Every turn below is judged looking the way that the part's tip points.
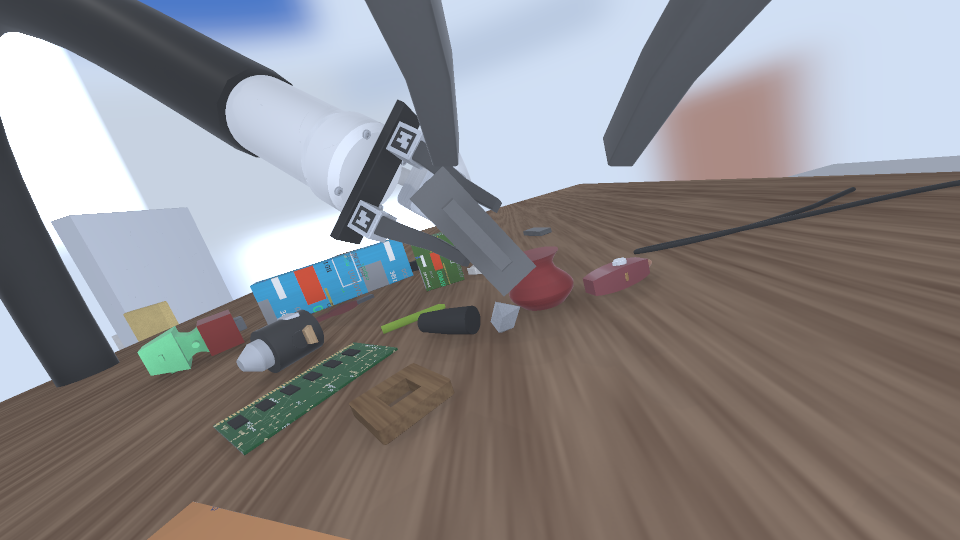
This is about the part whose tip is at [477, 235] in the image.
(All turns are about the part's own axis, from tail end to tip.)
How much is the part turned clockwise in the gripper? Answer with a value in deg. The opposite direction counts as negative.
-18
